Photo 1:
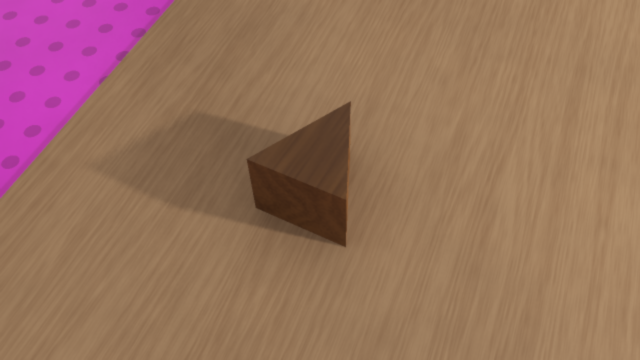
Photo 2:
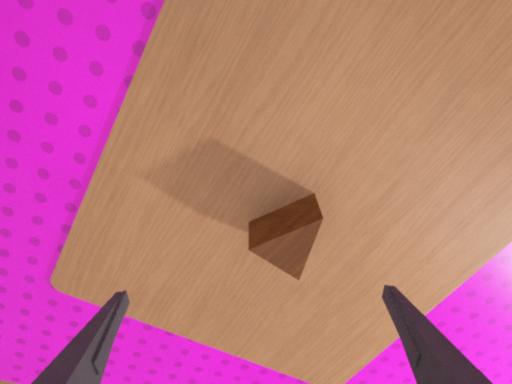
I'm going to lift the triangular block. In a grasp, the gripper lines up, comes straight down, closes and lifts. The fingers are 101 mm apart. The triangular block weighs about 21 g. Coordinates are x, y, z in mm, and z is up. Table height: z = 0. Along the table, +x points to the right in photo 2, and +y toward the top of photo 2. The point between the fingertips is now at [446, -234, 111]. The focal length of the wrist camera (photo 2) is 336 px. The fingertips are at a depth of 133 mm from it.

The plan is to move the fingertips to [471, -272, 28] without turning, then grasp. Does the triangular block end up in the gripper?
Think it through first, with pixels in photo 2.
Open fingertips: [215, 244] and [366, 241]
Their height above the table: 28 mm
Way in: clear.
The fingers overlap it by 5 mm from their tips.
Width at the pads: 41 mm
Once gripped, the pads press on it about 5° from head-on.
Weight: about 21 g
Center of mass: [287, 235], 8 mm horizontally from the middle of where it's gripped
The pads can hold that.
Answer: Yes
